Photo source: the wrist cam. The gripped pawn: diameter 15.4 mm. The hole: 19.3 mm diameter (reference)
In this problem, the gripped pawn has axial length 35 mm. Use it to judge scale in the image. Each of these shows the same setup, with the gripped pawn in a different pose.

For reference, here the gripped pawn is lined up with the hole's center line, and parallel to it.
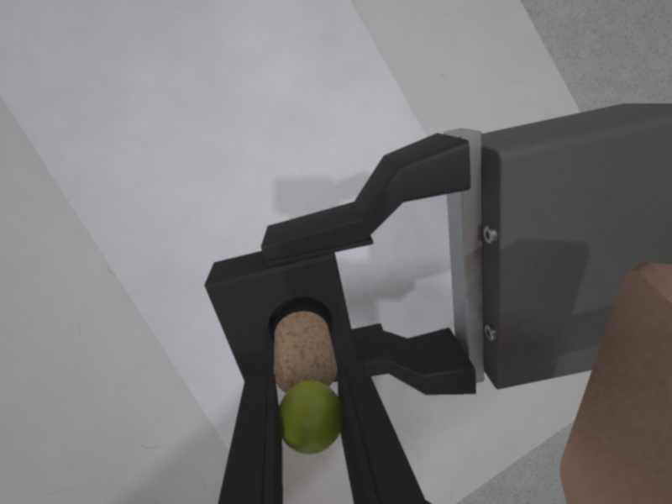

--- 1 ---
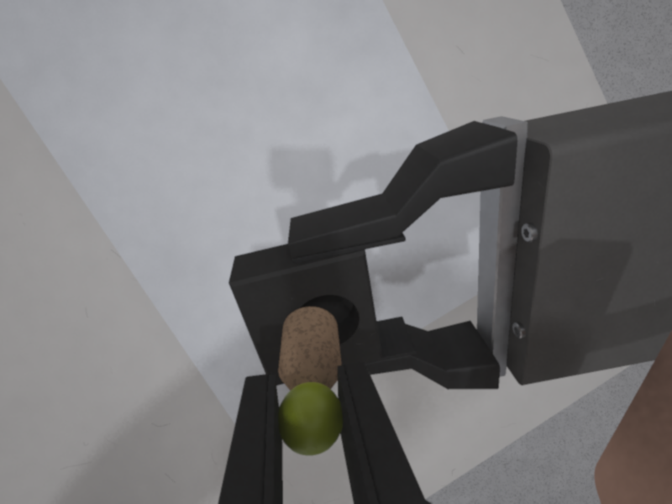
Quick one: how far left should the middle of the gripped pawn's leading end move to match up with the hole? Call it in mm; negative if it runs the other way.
-5

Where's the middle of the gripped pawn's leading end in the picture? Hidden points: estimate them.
(310, 327)

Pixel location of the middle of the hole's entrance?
(326, 322)

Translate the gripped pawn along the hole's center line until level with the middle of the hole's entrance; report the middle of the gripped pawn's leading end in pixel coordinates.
(310, 325)
